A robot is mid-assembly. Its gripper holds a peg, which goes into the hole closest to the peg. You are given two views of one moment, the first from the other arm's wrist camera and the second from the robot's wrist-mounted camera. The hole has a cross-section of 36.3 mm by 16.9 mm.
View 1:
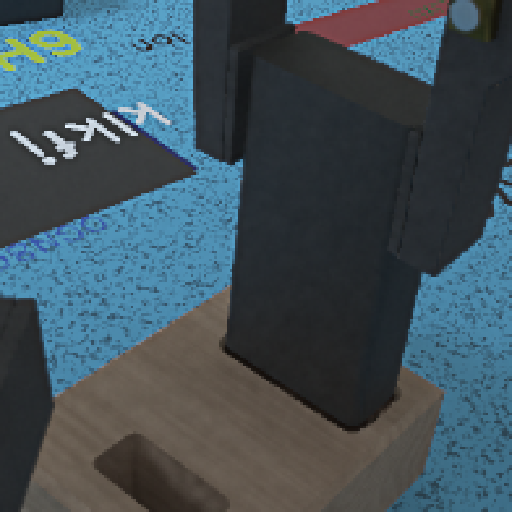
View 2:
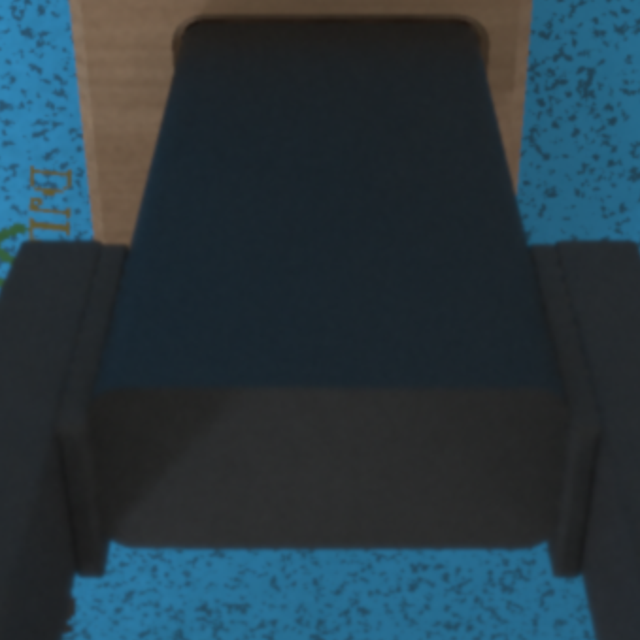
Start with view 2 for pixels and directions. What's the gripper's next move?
It's lined up and straight, so slide it straight in.

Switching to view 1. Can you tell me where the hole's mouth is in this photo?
(309, 367)

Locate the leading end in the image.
(309, 365)

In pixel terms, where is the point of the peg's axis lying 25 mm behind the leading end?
(324, 271)

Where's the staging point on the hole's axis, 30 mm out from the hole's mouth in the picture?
(327, 253)

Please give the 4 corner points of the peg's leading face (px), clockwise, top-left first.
(220, 343), (269, 309), (400, 389), (354, 430)

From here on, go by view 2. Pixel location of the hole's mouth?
(330, 85)

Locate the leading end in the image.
(329, 85)

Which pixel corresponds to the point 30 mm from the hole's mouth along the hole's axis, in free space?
(331, 213)

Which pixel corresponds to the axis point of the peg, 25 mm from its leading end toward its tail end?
(329, 188)

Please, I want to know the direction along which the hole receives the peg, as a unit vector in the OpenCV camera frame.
[0.00, -0.48, 0.88]

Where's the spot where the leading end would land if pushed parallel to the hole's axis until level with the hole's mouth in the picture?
(329, 84)

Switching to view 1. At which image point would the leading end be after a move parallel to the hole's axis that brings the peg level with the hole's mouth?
(309, 366)
